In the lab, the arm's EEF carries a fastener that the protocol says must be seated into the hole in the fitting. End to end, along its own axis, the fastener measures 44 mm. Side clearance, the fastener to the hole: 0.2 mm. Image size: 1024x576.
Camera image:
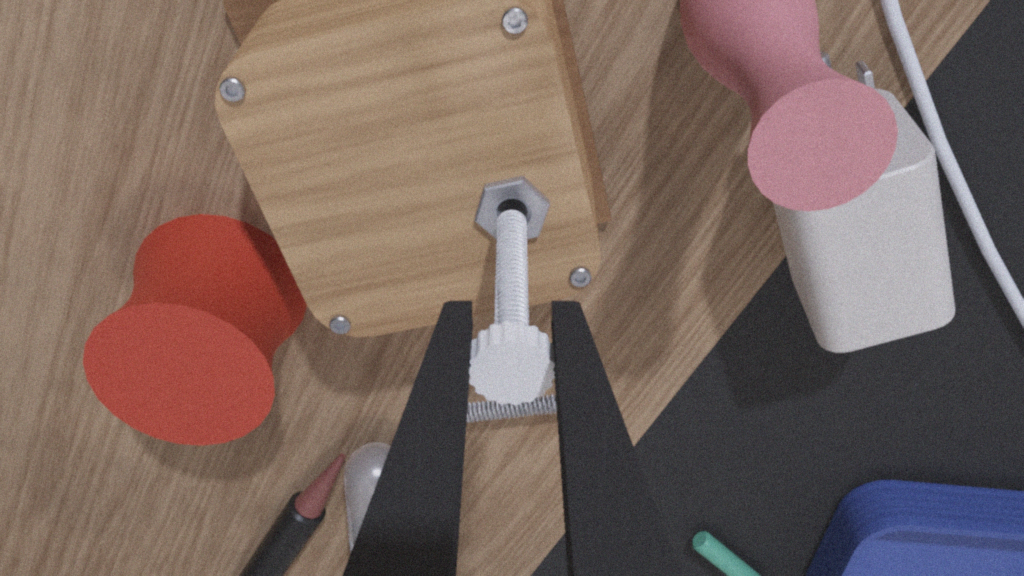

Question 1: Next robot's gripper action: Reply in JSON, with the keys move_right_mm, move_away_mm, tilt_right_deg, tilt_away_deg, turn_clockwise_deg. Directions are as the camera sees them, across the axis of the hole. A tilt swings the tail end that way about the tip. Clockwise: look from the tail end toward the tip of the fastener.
{"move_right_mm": 0.0, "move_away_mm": 0.8, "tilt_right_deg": -1, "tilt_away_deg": -2, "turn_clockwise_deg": 0}
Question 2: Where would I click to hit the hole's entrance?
[512, 214]
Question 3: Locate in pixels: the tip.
[511, 221]
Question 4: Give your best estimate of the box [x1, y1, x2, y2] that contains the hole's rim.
[496, 200, 527, 227]
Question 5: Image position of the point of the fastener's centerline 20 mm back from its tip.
[511, 282]
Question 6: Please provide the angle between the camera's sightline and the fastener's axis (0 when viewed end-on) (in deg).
34
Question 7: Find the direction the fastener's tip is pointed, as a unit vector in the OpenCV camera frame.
[0.00, -0.62, 0.79]
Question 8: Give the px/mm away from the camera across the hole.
4.2
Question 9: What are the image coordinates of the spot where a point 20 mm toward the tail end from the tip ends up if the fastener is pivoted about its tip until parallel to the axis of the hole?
[510, 279]
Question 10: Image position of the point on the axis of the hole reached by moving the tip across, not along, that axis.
[511, 224]
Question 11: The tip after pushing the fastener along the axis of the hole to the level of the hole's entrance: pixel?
[512, 210]
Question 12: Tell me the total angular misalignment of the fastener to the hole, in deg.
2
